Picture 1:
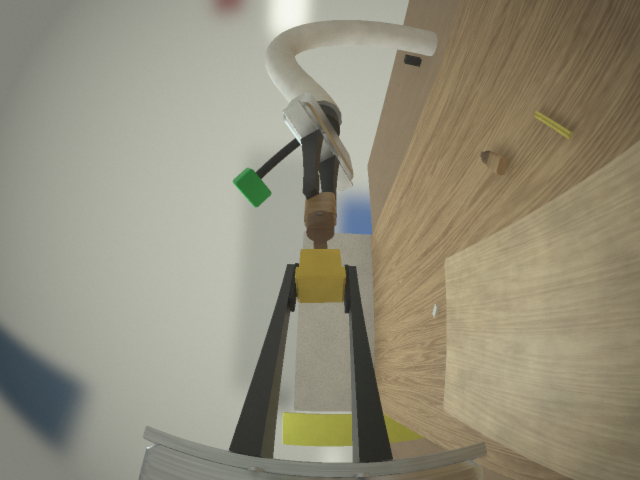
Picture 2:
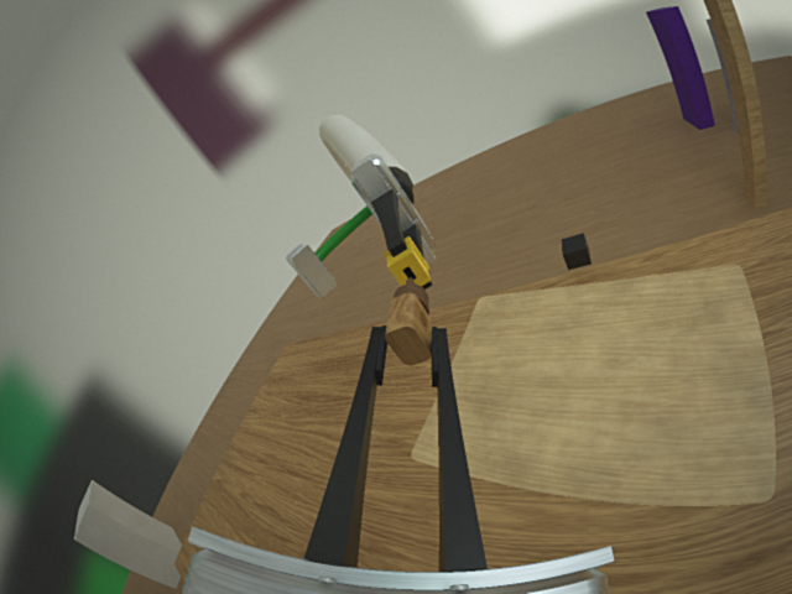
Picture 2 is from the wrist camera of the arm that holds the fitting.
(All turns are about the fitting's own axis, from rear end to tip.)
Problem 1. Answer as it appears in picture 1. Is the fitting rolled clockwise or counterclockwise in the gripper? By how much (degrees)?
27 degrees clockwise
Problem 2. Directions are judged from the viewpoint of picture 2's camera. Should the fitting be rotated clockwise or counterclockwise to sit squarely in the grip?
clockwise
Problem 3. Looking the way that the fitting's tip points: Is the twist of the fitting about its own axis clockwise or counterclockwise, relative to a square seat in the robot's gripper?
counterclockwise
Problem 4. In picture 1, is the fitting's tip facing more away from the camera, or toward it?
toward
